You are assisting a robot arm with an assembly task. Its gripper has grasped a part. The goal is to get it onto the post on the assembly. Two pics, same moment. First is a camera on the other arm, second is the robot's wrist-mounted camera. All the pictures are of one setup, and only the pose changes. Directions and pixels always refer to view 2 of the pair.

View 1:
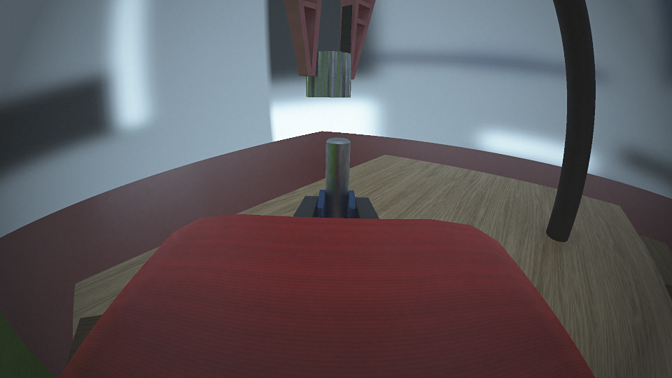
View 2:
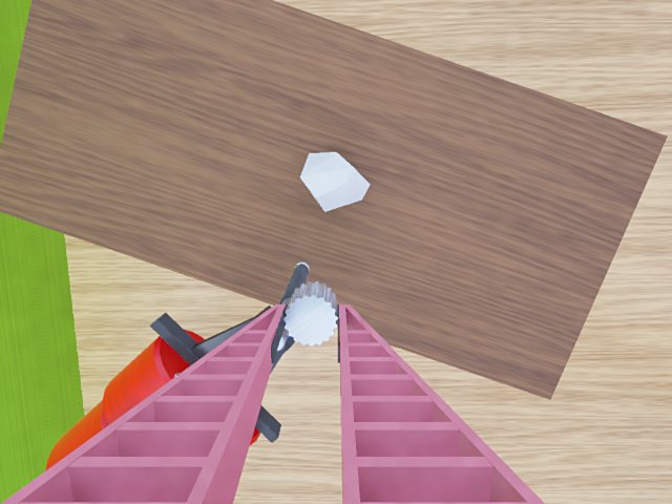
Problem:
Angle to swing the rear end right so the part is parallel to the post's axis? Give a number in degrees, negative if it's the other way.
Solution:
0
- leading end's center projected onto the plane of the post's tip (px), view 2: [315, 294]
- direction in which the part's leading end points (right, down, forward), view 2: [0.01, -0.19, 0.98]

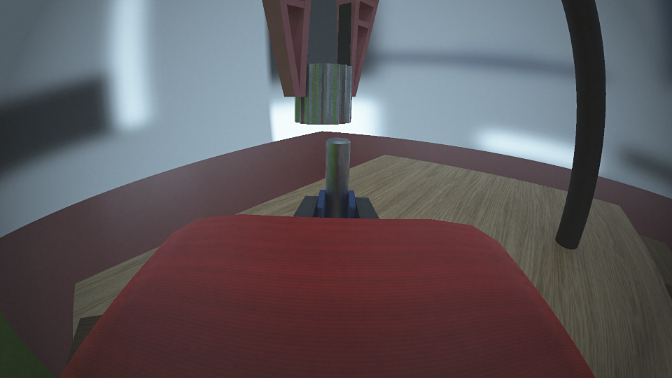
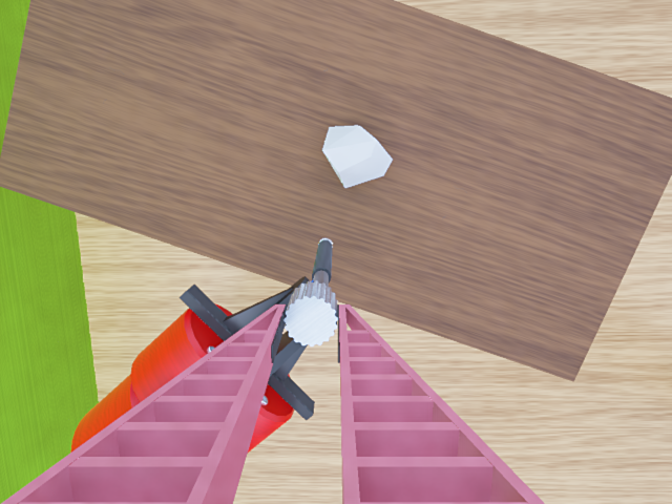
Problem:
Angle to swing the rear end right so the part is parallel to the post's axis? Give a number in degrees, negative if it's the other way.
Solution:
0
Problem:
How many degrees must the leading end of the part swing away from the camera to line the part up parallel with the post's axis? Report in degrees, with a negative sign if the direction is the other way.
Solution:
0
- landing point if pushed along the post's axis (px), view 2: [314, 299]
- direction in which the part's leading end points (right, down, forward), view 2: [0.00, -0.22, 0.98]

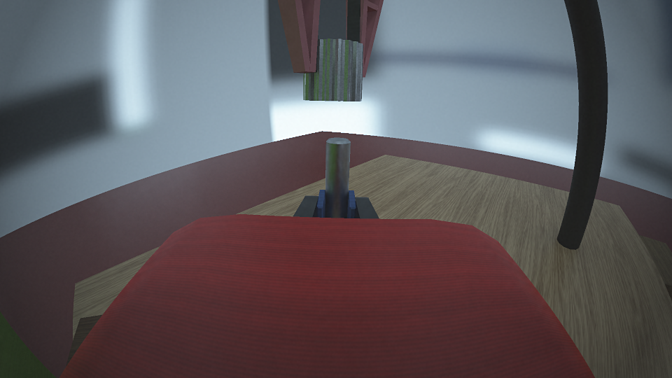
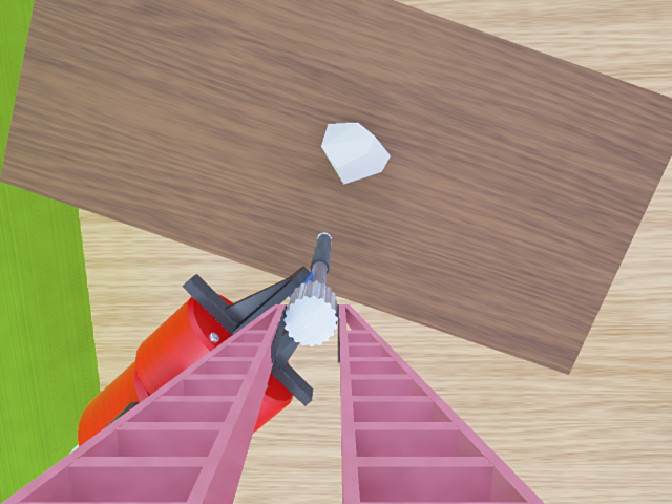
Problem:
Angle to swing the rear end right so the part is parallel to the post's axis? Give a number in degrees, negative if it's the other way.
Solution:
0
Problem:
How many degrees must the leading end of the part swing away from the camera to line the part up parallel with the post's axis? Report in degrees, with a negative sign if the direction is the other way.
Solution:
0
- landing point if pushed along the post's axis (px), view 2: [315, 293]
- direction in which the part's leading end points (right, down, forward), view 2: [0.00, -0.22, 0.98]
